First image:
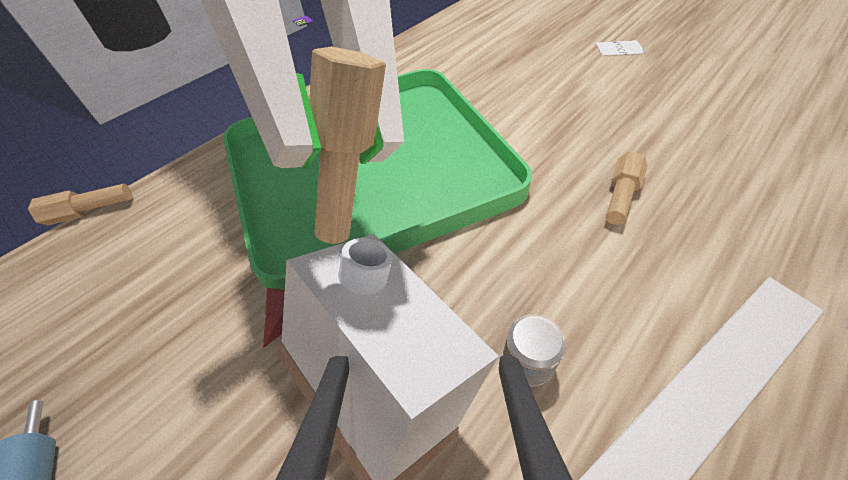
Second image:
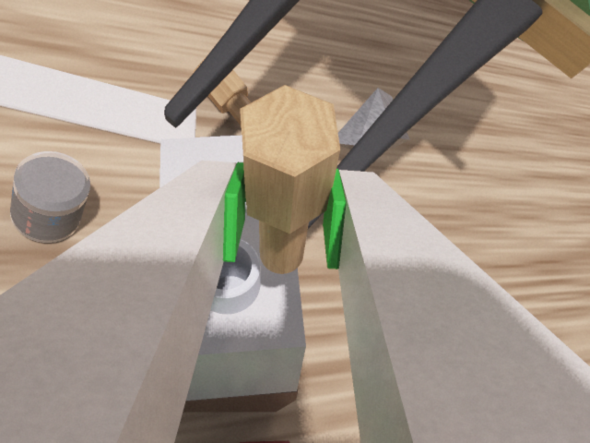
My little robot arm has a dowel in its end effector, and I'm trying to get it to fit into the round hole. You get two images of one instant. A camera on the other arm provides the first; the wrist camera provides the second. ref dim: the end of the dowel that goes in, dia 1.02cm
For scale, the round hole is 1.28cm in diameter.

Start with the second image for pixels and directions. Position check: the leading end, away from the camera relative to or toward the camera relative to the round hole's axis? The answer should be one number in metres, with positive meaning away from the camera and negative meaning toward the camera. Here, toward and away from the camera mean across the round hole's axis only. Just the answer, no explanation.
-0.0023
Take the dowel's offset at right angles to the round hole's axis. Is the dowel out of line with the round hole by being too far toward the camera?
Yes
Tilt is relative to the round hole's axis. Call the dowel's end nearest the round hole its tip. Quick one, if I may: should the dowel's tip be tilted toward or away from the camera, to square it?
Toward
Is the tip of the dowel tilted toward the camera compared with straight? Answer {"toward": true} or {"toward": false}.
{"toward": false}
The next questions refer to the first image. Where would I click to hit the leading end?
[332, 233]
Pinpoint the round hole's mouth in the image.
[367, 253]
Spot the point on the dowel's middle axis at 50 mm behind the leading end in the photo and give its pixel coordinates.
[350, 56]
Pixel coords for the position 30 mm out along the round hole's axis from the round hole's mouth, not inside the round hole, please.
[384, 174]
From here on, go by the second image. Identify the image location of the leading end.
[281, 253]
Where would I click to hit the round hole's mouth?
[226, 265]
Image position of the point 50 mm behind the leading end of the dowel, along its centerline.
[289, 127]
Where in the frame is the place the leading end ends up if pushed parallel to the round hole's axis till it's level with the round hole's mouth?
[280, 272]
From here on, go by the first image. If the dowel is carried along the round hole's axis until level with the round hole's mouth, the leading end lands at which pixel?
[328, 259]
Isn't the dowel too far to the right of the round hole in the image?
No
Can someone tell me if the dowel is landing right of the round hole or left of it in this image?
It's landing left of it.
